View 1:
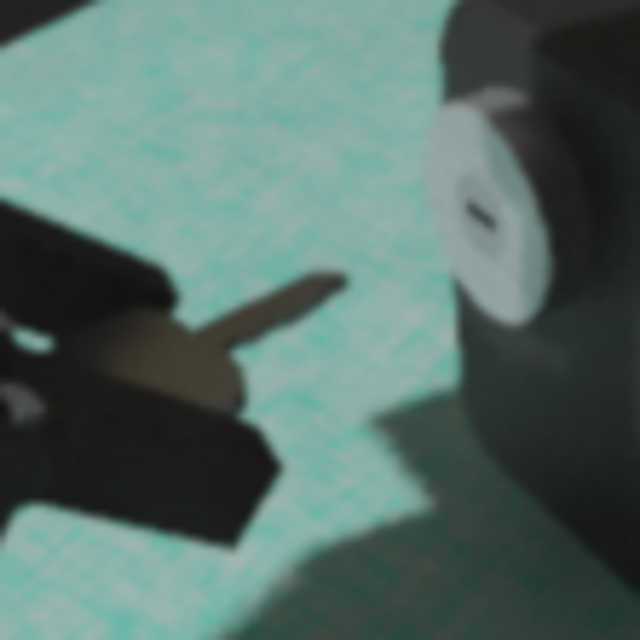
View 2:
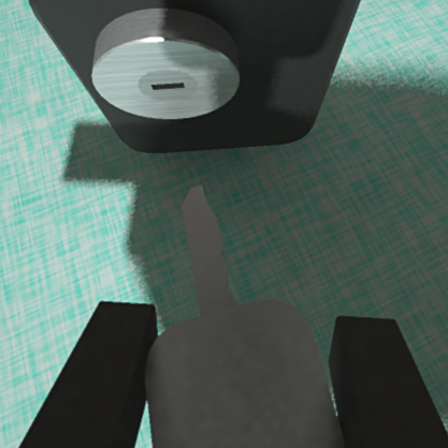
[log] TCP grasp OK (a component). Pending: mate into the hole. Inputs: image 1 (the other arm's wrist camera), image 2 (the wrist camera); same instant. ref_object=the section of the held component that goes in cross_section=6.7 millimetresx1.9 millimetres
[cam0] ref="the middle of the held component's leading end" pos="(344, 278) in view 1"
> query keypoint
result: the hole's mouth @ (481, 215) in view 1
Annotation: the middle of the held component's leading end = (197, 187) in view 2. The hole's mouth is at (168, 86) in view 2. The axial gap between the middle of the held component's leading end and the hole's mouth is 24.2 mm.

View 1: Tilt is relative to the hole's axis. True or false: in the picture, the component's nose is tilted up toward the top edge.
True
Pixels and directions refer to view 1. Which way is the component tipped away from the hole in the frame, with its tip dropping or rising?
rising
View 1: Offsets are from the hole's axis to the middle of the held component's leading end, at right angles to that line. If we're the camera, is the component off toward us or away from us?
toward us
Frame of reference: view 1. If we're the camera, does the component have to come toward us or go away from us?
away from us
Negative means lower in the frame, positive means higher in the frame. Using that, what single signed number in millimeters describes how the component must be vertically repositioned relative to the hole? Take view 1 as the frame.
+1.4 mm
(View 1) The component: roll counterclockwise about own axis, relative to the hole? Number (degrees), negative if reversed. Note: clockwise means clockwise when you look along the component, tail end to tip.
0
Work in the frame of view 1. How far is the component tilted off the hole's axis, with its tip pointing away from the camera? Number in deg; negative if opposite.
8
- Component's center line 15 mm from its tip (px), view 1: (247, 327)
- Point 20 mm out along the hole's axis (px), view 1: (352, 263)
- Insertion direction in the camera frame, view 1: [0.81, -0.36, 0.46]
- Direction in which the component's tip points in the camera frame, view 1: [0.70, -0.43, 0.57]
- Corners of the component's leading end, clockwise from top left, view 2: (191, 187), (202, 185), (203, 188), (192, 190)
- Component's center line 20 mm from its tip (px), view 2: (220, 304)
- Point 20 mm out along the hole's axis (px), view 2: (167, 172)
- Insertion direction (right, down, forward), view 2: [-0.07, -0.89, 0.45]
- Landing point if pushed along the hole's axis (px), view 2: (194, 78)
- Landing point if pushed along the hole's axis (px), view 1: (504, 218)
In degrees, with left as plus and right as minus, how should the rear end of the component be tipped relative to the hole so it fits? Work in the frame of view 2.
+9°
